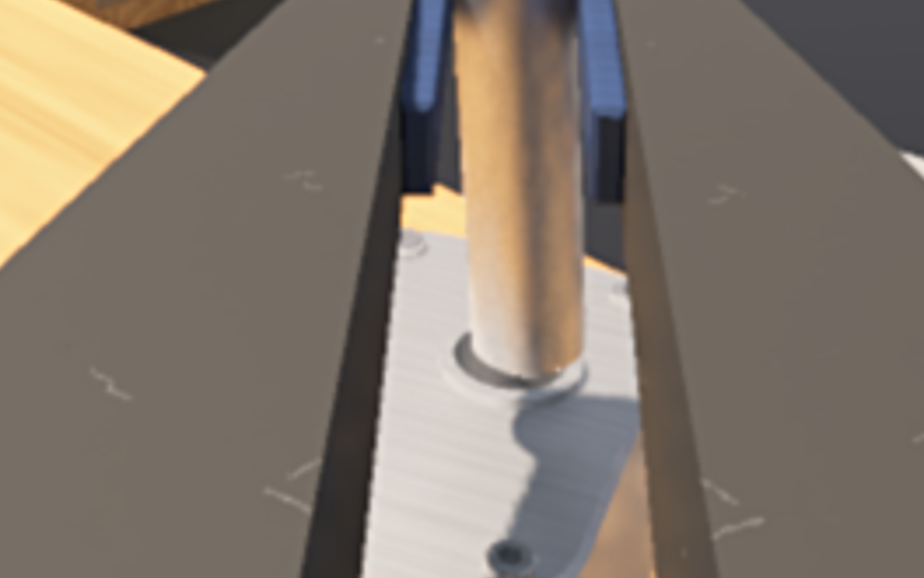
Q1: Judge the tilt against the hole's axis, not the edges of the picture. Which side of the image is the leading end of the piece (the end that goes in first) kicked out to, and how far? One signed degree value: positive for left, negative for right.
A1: -5°

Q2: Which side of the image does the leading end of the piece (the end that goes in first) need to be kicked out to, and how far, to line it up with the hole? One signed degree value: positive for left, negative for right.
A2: 5°

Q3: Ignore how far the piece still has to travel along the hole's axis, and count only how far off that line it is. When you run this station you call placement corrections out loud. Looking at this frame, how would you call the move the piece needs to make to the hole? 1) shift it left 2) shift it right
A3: 1

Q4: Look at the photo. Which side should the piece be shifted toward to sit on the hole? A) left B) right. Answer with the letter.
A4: A

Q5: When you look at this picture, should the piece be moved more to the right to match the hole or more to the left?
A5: left

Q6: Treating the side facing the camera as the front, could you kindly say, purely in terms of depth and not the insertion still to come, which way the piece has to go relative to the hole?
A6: Toward the back

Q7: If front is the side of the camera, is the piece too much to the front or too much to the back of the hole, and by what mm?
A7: Too much to the front, 9.3 mm.
